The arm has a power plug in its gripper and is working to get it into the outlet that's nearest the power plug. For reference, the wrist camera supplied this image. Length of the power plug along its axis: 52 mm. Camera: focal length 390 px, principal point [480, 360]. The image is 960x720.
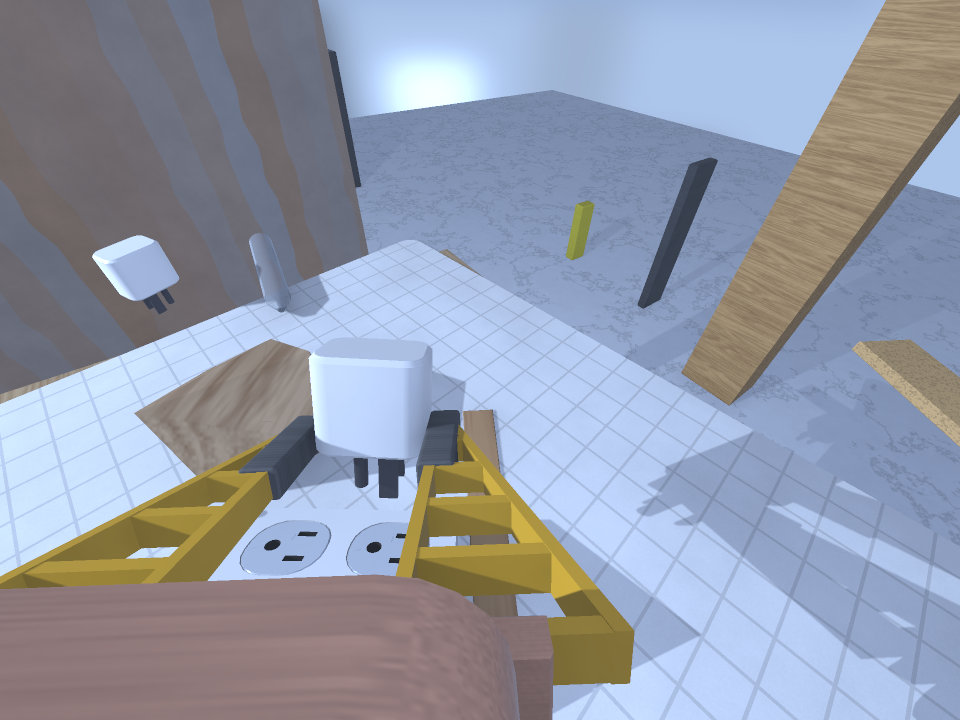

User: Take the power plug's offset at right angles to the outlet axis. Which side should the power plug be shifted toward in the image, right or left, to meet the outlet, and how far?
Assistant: Right, 2.6 mm

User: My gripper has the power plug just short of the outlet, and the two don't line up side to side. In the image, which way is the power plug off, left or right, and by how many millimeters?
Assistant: Left, 2.6 mm

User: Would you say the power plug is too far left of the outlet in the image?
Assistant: Yes

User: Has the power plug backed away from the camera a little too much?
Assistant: No

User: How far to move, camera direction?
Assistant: 2.6 mm away from the camera.

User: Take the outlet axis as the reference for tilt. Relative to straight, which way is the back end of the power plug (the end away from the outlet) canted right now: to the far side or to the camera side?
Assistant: Camera side

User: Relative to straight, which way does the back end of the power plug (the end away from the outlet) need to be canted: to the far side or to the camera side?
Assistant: Far side

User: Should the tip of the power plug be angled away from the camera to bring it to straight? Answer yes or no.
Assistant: no

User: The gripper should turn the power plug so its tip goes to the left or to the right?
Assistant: So the tip goes to the right.

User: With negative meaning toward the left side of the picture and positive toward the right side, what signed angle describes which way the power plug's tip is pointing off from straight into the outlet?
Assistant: -2°
